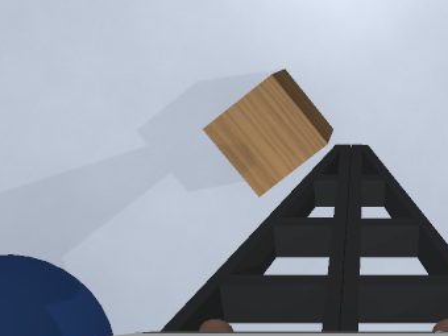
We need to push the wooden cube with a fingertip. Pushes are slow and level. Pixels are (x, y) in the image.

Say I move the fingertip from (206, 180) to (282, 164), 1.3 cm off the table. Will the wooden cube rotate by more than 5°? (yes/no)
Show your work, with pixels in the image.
In the image, it goes mostly right.
The center of mass is at (272, 129).
The push's line passes below the center of mass.
Pushing right, below the center of mass, turns it counterclockwise.
Answer: yes
